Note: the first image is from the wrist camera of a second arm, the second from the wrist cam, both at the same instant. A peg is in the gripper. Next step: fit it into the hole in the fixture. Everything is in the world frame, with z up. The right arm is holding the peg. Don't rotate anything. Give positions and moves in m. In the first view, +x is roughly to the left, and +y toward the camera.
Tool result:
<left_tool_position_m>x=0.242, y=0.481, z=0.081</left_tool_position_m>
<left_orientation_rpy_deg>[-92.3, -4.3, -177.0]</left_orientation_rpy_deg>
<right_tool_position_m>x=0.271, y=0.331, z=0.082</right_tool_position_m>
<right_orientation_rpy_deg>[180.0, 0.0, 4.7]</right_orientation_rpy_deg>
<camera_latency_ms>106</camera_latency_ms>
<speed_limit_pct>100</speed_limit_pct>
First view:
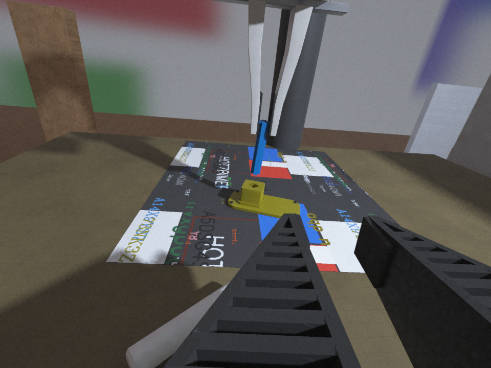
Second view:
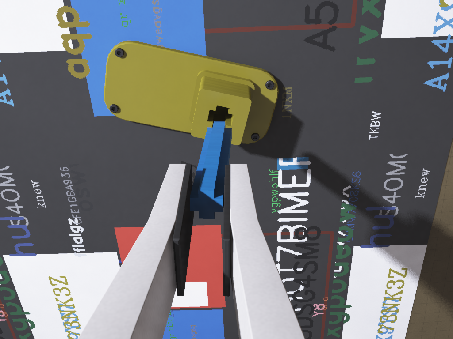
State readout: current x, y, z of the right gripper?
x=0.271, y=0.331, z=0.082
